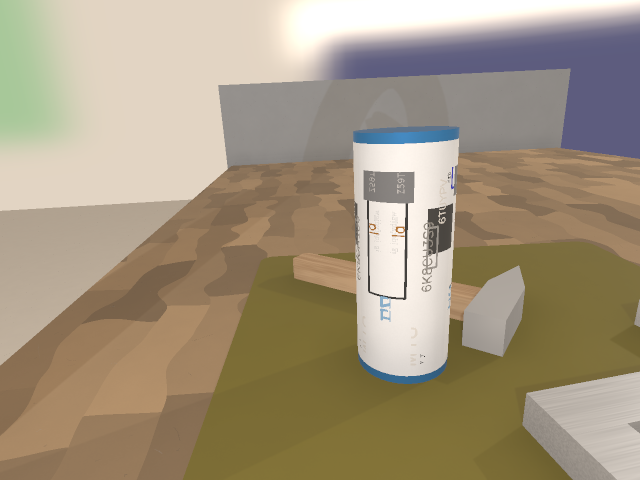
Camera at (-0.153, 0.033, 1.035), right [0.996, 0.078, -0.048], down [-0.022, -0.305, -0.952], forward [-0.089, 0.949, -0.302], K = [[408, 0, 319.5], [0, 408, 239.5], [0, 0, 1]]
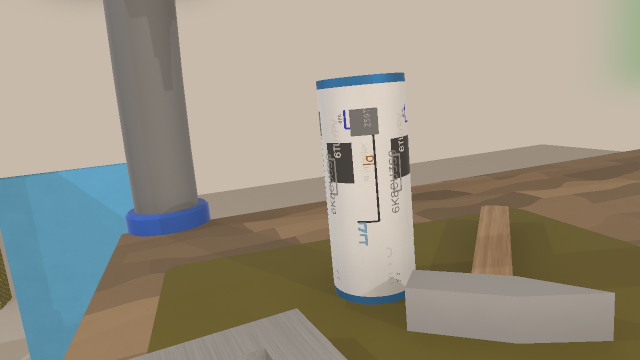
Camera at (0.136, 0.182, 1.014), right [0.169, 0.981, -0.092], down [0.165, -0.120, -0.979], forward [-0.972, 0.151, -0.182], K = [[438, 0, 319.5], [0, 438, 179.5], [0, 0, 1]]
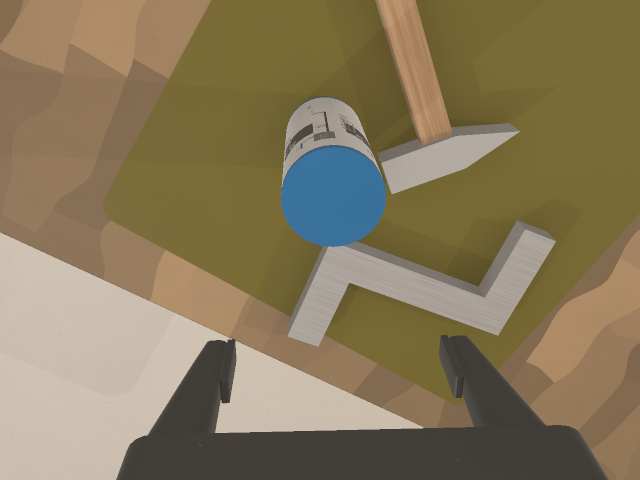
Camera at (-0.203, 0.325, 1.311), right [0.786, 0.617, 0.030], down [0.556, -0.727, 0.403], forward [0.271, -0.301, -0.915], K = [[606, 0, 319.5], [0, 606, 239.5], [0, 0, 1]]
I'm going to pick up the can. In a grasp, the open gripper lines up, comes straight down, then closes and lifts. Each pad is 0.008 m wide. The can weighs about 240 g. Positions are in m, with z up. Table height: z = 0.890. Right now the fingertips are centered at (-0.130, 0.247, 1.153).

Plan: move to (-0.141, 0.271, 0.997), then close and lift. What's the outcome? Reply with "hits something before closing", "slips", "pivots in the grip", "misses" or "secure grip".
slips

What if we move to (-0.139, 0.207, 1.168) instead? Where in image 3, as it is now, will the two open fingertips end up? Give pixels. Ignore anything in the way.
(126, 453) and (335, 448)

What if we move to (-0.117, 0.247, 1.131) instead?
(271, 330) and (451, 327)

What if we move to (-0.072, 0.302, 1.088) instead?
(446, 240) and (600, 238)

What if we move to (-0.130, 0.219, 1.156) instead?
(184, 413) and (382, 409)
